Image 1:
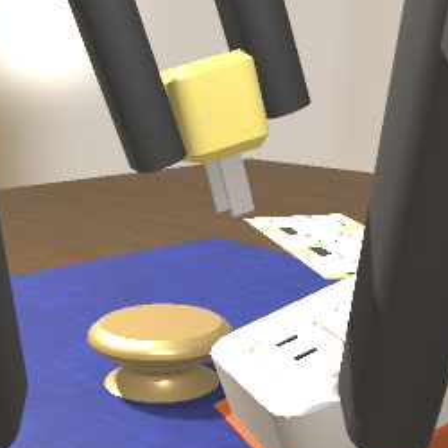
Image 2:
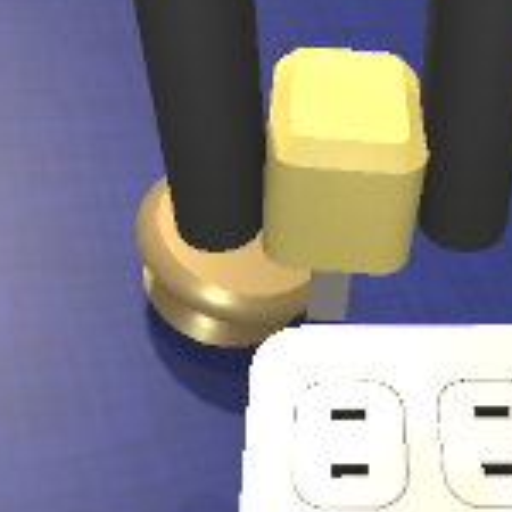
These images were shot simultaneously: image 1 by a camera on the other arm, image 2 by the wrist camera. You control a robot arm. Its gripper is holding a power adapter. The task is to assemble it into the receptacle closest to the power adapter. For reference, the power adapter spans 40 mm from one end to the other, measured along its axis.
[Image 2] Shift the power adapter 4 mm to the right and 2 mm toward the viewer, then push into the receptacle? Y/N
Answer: No. Swing the power adapter's rear end 5 deg to the left and 5 deg toward the viewer, pivoting on its tip. Then make that move, and push it straight in.
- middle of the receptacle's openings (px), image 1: (296, 347)
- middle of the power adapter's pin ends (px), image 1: (235, 211)
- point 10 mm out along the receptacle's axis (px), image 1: (287, 318)
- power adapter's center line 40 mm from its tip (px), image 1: (197, 62)
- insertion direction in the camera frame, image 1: [0.33, 0.83, 0.45]
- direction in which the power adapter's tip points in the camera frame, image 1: [0.27, 0.90, 0.35]
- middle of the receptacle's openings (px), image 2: (349, 441)
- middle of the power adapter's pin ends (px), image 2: (325, 290)
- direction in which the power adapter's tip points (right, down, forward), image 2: [-0.09, 0.79, 0.61]
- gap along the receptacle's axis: 45 mm
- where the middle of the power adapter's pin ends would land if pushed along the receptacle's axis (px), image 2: (328, 430)
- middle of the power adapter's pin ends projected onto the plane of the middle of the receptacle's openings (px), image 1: (280, 350)

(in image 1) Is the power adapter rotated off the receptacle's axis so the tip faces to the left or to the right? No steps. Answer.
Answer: left

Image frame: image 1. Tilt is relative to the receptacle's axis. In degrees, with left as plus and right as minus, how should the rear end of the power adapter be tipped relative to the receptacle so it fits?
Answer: +4°

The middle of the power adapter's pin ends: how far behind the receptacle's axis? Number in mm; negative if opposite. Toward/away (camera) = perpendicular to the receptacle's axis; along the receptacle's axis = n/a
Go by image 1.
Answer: 1
